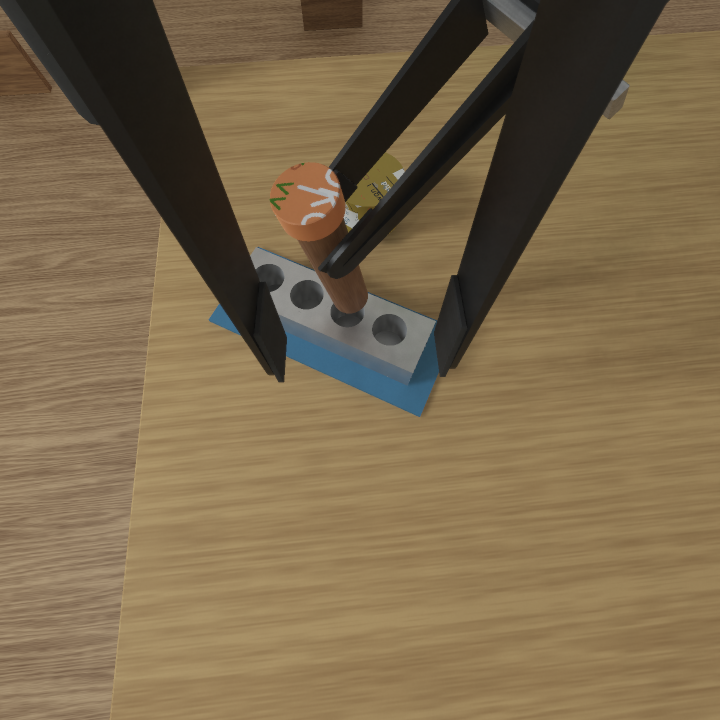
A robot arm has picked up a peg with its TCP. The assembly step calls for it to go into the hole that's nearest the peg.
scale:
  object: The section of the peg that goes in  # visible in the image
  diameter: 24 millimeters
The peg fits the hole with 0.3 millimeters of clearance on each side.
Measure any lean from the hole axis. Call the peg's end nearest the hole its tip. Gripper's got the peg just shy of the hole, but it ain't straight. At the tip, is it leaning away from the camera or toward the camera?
Away

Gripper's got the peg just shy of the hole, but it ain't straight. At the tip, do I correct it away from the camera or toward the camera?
Toward

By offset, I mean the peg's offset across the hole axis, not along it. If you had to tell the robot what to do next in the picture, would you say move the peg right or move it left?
I'd say move it left.

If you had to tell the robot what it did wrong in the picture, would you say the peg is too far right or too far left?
I'd say it's too far right.

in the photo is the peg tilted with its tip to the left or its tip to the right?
right

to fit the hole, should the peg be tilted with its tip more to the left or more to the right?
left

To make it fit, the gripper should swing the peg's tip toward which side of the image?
Left

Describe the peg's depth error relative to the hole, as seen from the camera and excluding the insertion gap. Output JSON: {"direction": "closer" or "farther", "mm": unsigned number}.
{"direction": "farther", "mm": 1.4}

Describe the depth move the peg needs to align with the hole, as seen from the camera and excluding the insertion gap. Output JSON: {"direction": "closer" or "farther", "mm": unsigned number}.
{"direction": "closer", "mm": 1.4}
